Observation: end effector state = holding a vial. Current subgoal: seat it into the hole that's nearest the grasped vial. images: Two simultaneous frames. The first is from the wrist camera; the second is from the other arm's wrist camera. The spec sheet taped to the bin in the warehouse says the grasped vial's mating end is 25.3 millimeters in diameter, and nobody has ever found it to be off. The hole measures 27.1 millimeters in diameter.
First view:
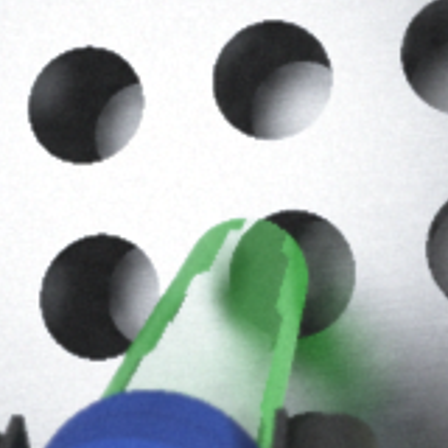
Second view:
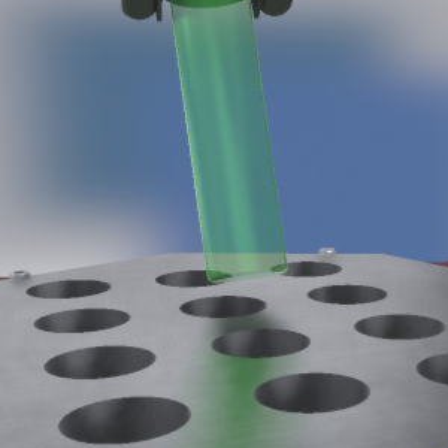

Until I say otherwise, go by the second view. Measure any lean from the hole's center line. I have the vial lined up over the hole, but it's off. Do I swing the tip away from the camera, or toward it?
Away from the camera.
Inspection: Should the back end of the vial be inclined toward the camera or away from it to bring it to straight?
The back end should be inclined 17° toward the camera.
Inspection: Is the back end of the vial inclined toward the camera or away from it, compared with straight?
The back end is inclined 17° away from the camera.
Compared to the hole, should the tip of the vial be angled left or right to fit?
Left.
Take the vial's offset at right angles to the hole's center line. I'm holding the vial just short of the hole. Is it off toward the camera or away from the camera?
It's off away from the camera.
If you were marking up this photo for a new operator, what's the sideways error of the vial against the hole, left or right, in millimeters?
Right, 8.0 mm
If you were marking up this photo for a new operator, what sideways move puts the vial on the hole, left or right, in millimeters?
Left, 8.0 mm
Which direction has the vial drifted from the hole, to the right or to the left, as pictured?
It has drifted to the right.
